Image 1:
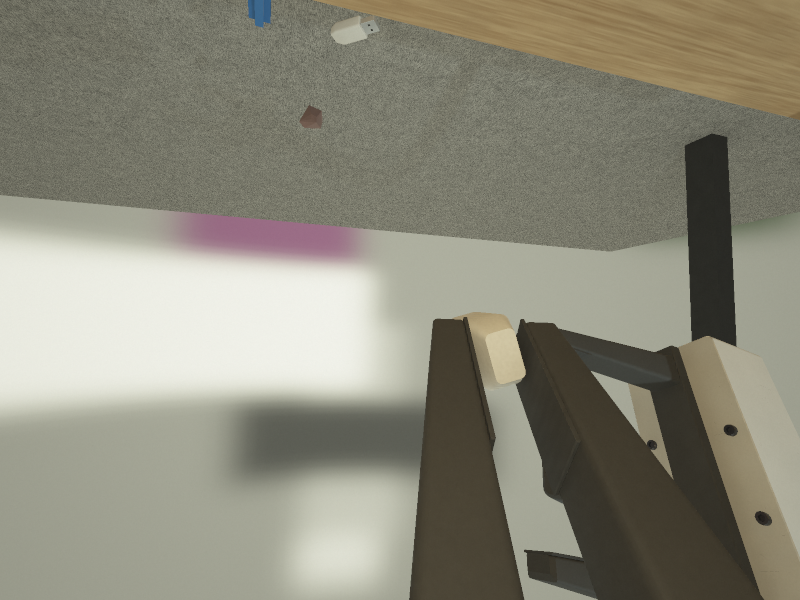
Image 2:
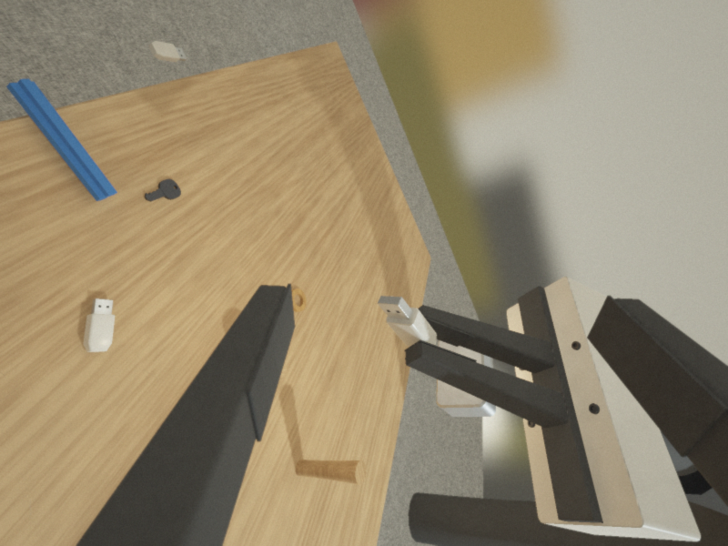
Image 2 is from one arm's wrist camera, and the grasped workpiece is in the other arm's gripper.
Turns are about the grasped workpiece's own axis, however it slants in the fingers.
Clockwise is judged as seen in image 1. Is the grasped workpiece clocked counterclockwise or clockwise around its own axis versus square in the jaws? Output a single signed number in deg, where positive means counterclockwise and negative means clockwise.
17
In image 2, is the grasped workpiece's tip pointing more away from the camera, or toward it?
Toward
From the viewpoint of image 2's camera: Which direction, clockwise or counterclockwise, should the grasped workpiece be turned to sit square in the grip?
Counterclockwise
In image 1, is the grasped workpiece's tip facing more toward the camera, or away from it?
Away
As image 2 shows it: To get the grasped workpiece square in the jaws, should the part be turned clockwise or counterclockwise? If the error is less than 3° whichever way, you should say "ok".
Counterclockwise
